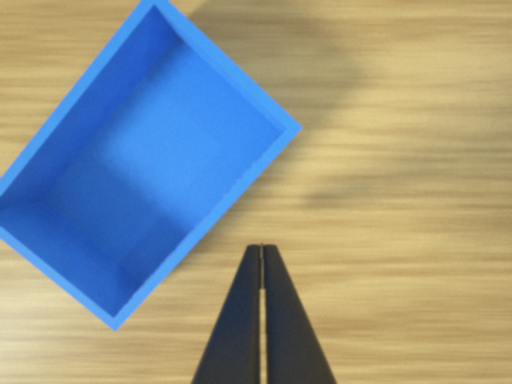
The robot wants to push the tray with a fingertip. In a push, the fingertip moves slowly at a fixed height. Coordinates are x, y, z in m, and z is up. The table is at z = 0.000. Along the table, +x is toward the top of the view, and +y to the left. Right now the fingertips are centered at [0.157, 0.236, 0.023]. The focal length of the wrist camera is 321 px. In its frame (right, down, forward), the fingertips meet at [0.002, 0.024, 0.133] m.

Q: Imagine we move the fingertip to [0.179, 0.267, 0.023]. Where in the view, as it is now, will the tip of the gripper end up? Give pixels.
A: [186, 195]

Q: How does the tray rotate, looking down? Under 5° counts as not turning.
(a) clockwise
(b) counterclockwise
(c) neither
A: c
